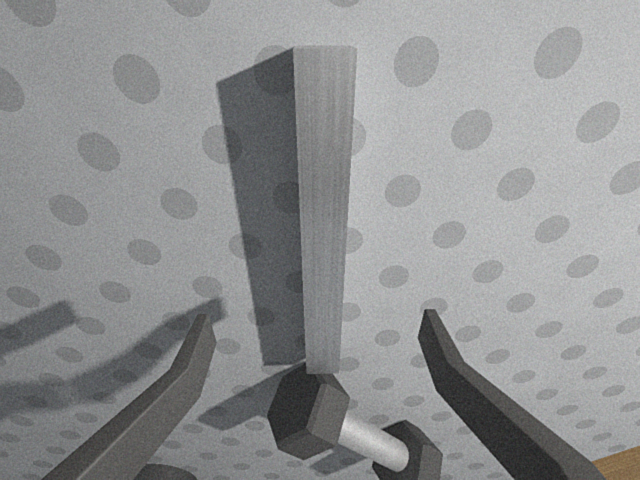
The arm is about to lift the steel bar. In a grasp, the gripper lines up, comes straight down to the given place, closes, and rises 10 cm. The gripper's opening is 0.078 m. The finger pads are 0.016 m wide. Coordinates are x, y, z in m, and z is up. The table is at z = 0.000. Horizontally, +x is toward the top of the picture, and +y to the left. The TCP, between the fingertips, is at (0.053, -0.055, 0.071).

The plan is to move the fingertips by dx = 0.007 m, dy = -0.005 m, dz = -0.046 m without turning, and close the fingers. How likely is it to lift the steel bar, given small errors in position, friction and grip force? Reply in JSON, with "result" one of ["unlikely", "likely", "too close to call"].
{"result": "too close to call"}

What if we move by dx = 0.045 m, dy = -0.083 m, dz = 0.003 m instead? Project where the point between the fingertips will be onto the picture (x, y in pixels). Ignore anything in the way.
(603, 225)

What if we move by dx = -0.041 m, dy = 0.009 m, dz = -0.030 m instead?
(300, 334)
